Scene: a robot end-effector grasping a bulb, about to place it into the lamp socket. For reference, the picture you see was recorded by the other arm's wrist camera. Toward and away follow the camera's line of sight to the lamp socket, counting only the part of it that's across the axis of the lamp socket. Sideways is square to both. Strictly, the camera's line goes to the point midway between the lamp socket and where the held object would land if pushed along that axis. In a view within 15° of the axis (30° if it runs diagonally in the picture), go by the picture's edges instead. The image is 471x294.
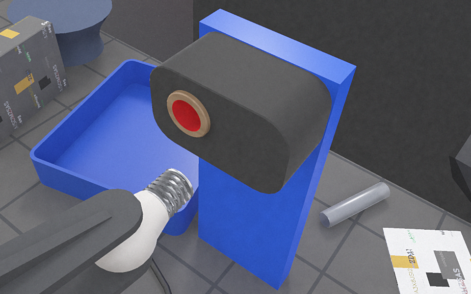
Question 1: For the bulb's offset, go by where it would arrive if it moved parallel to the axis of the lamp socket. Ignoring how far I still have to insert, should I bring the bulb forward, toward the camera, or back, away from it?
I should bring it back.
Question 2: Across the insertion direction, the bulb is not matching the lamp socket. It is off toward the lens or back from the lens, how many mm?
Toward the lens, 8.1 mm.
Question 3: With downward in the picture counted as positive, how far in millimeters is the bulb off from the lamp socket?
+15.3 mm
